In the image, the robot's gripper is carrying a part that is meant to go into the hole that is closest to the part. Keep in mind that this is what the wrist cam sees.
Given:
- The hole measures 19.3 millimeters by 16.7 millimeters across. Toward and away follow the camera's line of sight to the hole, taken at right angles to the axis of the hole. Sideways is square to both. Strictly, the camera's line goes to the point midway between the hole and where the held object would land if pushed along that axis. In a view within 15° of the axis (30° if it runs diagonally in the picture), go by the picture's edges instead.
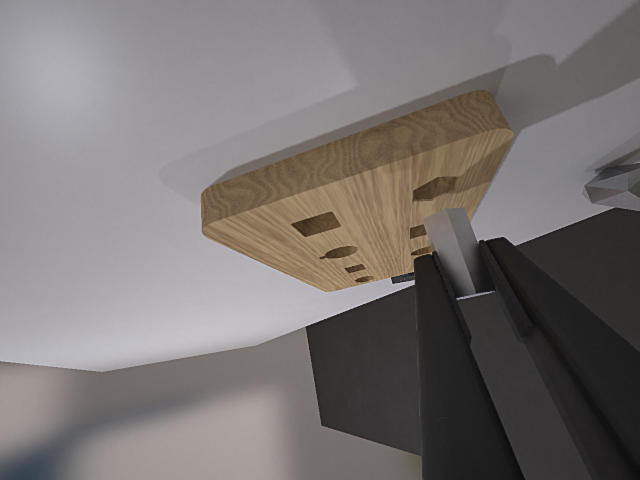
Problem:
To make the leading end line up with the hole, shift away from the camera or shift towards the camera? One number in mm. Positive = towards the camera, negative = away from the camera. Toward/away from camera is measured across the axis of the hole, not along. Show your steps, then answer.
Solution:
Leading end at (443, 216), hole at (435, 189)
Gap along the axis ≈ 10.4 mm
Pushed straight in, it lands at (434, 194)
Its miss has a component of 4.3 px away from the camera
Scale that way ≈ 0.97 px/mm
Offset = 4.3 / 0.97 = 4.4 mm
Answer: +4.4

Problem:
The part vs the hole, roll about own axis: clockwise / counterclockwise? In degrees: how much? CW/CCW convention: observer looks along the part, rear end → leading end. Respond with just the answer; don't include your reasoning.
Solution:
0°

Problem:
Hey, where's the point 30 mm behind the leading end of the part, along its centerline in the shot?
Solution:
(468, 289)

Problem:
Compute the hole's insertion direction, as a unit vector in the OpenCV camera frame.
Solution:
[-0.18, -0.92, 0.36]

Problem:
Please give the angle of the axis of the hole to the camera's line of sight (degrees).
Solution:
66°

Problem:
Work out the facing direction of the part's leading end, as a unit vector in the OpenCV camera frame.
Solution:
[-0.17, -0.93, 0.33]

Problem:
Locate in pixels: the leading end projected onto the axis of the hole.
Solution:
(444, 212)
